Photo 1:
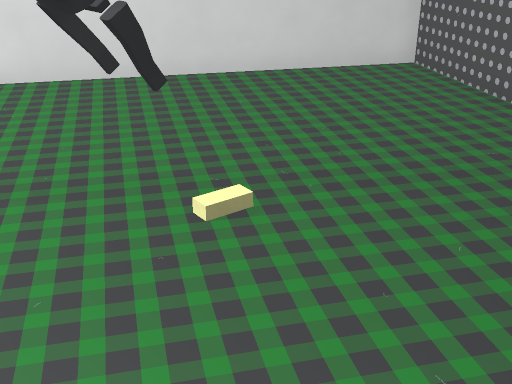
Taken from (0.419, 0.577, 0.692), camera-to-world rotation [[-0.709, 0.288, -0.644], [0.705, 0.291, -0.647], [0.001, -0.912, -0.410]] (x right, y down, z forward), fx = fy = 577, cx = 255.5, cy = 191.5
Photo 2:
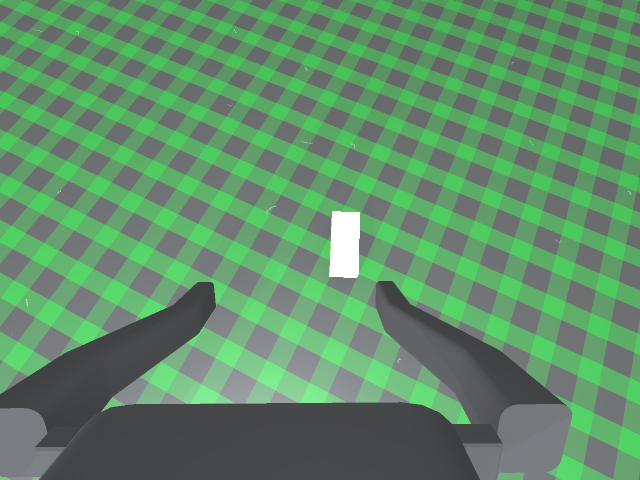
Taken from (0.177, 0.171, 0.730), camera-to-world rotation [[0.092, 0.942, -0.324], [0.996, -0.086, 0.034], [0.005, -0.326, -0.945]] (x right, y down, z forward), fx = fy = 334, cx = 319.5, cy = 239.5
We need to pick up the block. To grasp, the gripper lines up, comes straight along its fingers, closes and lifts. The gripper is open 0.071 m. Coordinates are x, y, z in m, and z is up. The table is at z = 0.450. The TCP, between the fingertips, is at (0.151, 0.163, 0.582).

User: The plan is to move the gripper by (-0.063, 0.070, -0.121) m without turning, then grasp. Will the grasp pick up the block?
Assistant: No
